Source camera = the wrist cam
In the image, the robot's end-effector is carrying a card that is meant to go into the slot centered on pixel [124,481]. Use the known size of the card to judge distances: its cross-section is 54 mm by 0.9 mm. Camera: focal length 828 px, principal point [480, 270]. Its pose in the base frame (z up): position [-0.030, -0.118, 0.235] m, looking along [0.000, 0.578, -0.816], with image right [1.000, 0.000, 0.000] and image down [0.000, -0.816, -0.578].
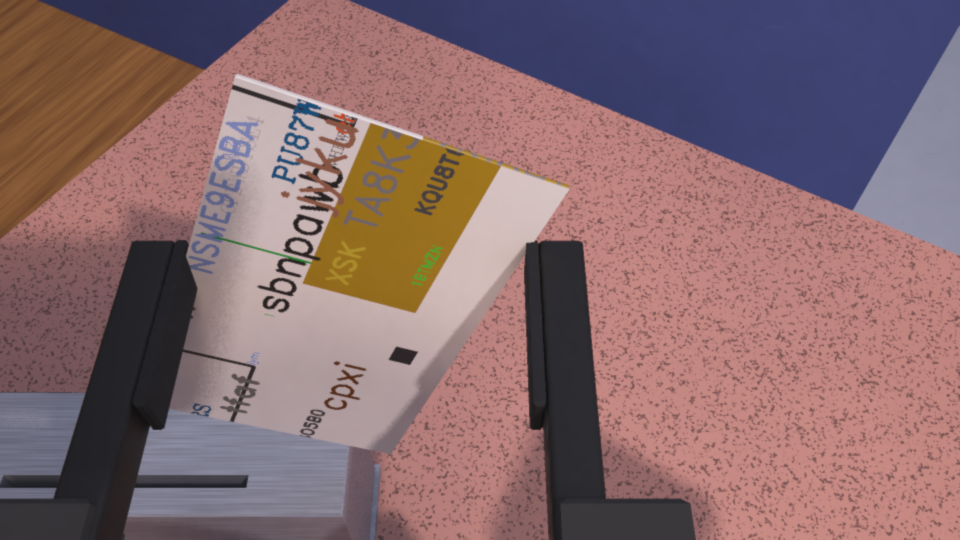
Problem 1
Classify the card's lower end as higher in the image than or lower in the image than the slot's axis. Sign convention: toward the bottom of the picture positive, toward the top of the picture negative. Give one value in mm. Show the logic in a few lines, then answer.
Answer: Tip at [274, 429], slot at [124, 481]
Gap along the axis ≈ 13.6 mm
Pushed straight in, it lands at [286, 453]
Its miss has a component of 28.6 px toward the top of the picture
Scale that way ≈ 4.23 px/mm
Offset = 28.6 / 4.23 = 6.8 mm
Answer: -6.8

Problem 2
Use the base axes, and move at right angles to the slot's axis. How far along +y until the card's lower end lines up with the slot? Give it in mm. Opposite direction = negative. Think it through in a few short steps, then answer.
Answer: Move right ≈ -35.9 mm, along [1.00, 0.00, 0.00]
Move toward the bottom of the picture ≈ 6.8 mm, along [0.00, -1.00, 0.00]
y: -35.9 × 0.0 + 6.8 × -1.0 = -6.8 mm
Answer: -6.8

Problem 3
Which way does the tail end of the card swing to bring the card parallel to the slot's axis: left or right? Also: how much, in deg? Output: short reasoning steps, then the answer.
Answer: Tip at [274, 429]
50 mm back along its center line: [342, 284]
If it were straight, that would be at [214, 305]
The difference has a component of 116.4 px right
At about 5.71 px/mm, that's 116.4 / 5.71 = 20.4 mm
Its tail end leans asin(20.4 / 50) = 24° that way, so its tip points left
Answer: 24 degrees left

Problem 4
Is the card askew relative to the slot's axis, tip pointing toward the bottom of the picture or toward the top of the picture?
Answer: Down

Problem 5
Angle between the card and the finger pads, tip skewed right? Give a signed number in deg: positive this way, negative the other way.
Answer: -24

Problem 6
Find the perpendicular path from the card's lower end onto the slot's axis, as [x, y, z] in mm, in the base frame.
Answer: [-35.9, -6.8, 0.0]

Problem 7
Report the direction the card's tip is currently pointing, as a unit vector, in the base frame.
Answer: [-0.41, -0.15, -0.90]

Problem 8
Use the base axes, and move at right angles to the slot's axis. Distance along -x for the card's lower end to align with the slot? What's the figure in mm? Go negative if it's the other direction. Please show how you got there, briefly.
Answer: Move right ≈ -35.9 mm, along [1.00, 0.00, 0.00]
Move toward the bottom of the picture ≈ 6.8 mm, along [0.00, -1.00, 0.00]
x: -35.9 × 1.0 + 6.8 × 0.0 = -35.9 mm
Answer: 35.9

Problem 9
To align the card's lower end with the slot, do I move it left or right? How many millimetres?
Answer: 35.9 mm left
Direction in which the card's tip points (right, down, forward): [-0.41, 0.65, 0.65]
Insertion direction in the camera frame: [0.00, 0.58, 0.82]
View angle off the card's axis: 34 degrees
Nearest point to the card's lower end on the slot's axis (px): [102, 458]
